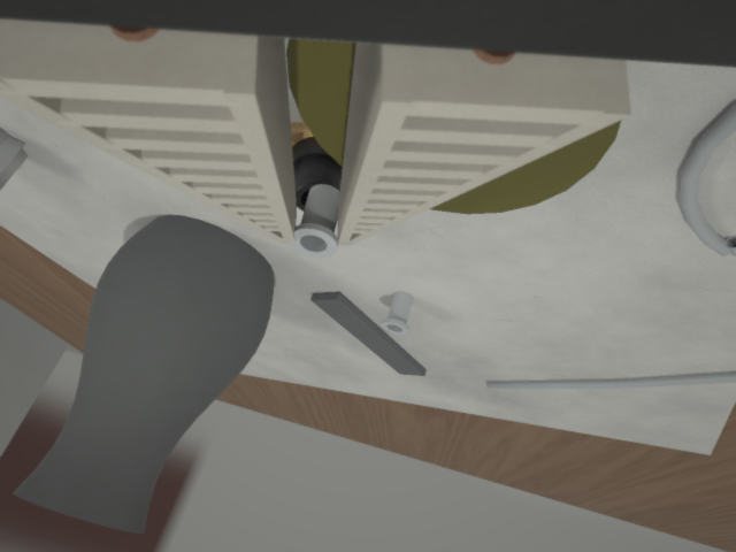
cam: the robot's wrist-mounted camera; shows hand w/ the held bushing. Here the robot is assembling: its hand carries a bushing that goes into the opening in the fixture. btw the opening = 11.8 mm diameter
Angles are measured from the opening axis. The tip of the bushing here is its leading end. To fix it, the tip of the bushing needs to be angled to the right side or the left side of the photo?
It needs to be angled to the left side.
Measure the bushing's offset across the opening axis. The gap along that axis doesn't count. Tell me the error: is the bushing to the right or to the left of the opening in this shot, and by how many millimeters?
To the right, 2.7 millimeters
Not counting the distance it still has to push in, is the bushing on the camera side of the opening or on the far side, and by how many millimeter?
On the camera side, 11.5 mm.
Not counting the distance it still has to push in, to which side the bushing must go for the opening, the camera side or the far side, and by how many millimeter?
To the far side, 11.5 mm.
